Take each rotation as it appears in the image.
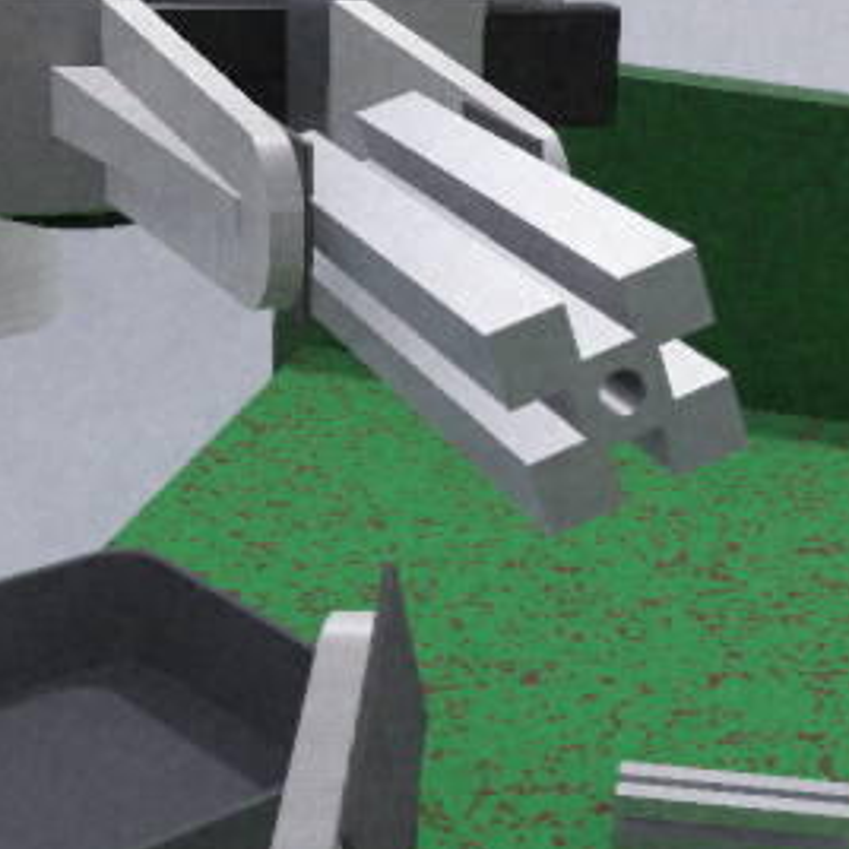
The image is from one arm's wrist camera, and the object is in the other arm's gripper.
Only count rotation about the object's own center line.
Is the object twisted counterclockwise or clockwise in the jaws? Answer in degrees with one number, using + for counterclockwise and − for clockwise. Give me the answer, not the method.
20
